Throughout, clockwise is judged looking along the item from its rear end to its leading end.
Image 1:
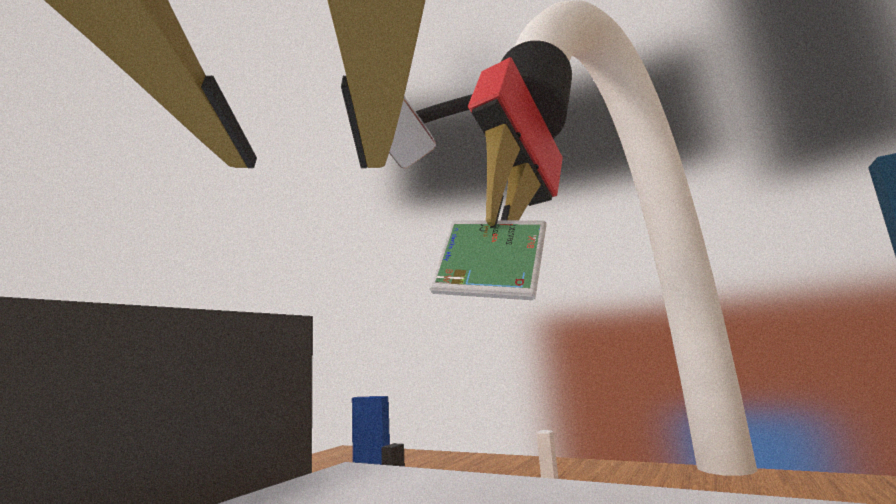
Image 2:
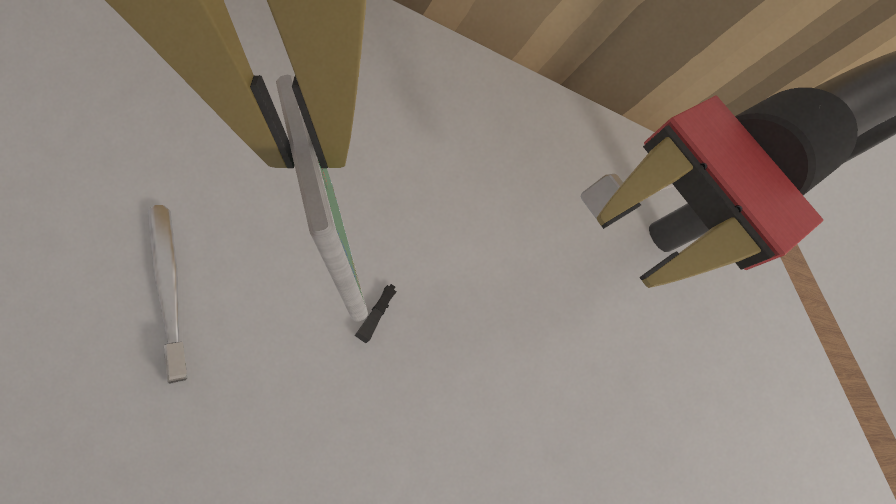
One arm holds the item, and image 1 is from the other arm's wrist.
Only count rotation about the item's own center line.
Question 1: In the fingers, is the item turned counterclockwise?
Yes
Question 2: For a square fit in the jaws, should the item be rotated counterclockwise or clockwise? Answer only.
Clockwise
